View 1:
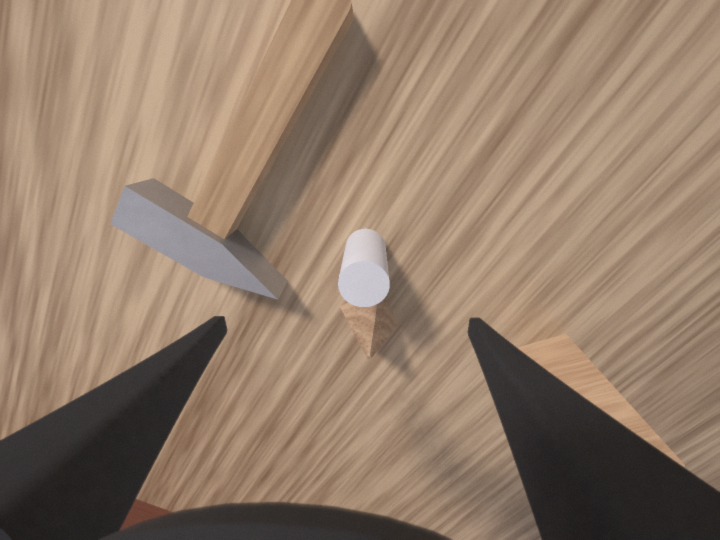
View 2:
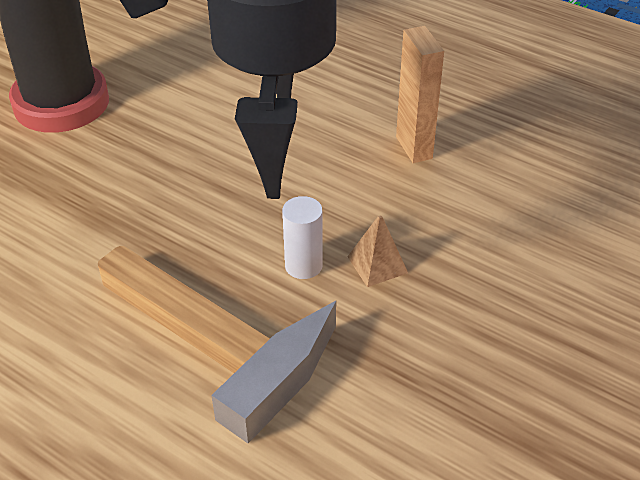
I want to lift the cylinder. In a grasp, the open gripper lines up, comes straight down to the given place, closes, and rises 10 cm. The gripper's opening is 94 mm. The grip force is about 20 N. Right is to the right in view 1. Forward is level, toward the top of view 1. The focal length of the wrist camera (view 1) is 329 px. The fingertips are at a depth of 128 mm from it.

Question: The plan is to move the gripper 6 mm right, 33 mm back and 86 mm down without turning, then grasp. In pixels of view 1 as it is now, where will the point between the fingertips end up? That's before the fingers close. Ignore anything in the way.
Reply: (365, 293)

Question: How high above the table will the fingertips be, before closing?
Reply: 36 mm

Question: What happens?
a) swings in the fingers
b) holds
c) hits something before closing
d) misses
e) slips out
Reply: e
